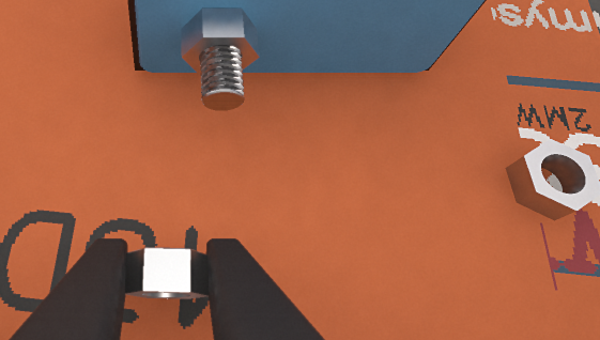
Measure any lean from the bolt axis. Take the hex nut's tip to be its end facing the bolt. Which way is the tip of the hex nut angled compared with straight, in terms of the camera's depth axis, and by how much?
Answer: Toward the camera, 3.1°
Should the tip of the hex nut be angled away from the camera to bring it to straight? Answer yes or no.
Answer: yes
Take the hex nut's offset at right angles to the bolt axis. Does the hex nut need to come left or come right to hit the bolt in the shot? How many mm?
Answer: Right, 13 mm
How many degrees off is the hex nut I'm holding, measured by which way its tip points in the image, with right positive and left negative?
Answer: 1.6°
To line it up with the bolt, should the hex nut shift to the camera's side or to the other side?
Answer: the camera's side
